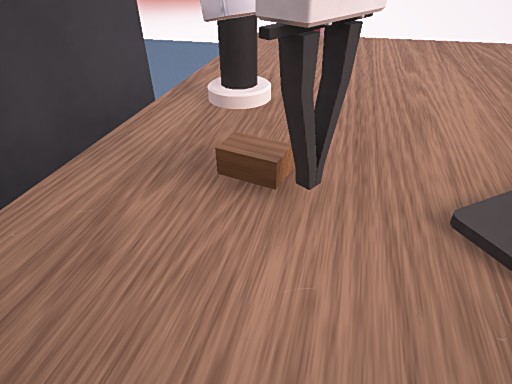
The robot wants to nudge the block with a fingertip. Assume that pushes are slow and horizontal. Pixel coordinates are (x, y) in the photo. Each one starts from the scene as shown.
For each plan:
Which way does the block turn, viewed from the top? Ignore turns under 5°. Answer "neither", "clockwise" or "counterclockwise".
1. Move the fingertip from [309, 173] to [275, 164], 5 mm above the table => counterclockwise
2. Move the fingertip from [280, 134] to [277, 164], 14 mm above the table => clockwise
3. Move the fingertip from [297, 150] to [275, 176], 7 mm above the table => clockwise
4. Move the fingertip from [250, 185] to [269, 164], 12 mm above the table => counterclockwise
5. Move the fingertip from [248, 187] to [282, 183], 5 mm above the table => counterclockwise
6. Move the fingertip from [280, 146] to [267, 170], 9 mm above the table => clockwise
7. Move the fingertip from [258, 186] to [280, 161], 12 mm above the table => counterclockwise
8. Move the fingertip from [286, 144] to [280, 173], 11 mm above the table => clockwise
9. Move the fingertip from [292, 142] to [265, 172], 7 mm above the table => clockwise
